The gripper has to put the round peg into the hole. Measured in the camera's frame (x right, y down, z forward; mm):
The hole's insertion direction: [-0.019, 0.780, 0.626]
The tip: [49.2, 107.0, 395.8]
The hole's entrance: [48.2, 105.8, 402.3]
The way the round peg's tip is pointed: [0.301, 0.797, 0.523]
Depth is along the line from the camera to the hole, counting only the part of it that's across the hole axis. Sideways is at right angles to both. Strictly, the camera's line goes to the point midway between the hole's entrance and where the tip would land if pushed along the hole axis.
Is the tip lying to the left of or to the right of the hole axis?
right
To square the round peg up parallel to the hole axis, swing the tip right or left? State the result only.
left
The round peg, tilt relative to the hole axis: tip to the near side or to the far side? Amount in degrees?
near side, 1°
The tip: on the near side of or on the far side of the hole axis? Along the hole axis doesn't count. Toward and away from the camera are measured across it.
near side
